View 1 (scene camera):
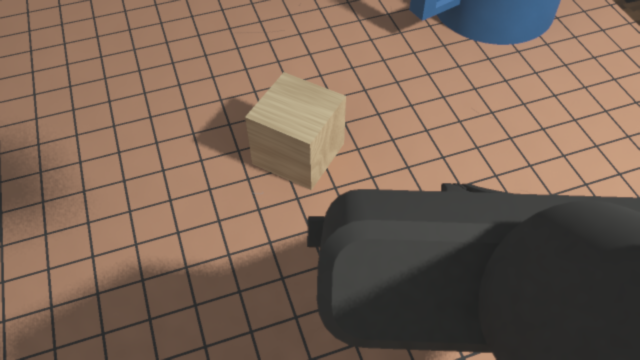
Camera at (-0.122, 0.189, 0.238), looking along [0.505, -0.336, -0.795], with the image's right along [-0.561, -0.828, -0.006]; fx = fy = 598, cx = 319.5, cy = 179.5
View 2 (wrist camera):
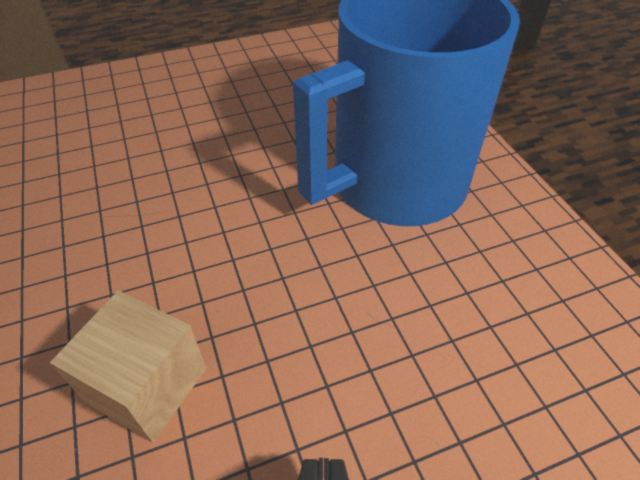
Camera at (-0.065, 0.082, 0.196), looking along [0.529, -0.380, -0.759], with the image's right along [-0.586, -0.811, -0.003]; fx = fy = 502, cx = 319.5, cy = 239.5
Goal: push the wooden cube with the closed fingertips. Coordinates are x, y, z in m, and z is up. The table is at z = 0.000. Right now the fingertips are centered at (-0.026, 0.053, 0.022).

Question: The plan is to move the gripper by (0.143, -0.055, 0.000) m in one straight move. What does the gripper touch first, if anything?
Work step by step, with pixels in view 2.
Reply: Path of the gripper's tip: (323, 472) to (246, 170)
Height above the table: 0.022 m to 0.022 m
Nothing is in the way.
Answer: Nothing
